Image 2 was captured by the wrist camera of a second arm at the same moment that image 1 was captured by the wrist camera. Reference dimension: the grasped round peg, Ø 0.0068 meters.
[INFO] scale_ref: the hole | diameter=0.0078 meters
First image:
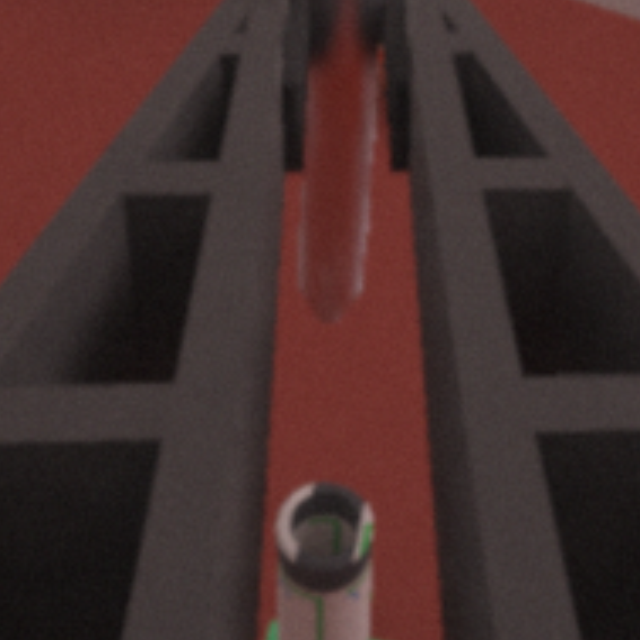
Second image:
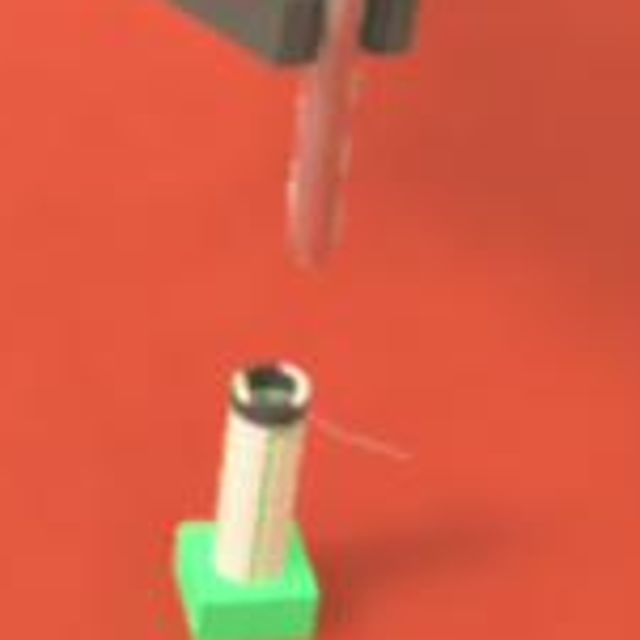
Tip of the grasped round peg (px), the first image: (328, 312)
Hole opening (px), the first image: (324, 522)
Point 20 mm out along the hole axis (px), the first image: (326, 390)
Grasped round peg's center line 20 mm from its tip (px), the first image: (337, 159)
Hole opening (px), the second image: (271, 383)
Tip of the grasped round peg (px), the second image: (309, 259)
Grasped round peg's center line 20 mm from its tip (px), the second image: (324, 126)
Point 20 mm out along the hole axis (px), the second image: (288, 264)
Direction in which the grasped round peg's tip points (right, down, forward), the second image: [-0.03, 0.70, 0.71]
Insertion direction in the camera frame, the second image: [-0.06, 0.71, 0.70]
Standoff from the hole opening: 24.8 mm
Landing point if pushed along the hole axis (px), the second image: (288, 409)
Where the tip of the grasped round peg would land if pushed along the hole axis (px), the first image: (326, 474)
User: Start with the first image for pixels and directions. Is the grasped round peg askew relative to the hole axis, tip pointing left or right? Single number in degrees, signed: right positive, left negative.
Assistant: -2
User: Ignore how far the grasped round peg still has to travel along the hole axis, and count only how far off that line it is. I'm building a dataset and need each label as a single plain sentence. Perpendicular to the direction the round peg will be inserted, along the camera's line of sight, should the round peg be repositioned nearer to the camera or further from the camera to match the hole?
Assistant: It should be repositioned nearer to the camera.
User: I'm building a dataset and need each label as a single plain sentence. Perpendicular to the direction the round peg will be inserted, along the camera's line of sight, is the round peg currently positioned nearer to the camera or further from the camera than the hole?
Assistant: It is positioned further from the camera.
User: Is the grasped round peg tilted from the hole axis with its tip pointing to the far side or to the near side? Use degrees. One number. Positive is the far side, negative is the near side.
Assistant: 0
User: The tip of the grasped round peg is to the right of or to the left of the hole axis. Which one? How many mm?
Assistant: 0.2 mm right
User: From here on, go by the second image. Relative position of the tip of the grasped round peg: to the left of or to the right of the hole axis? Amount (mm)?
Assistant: 2.7 mm right
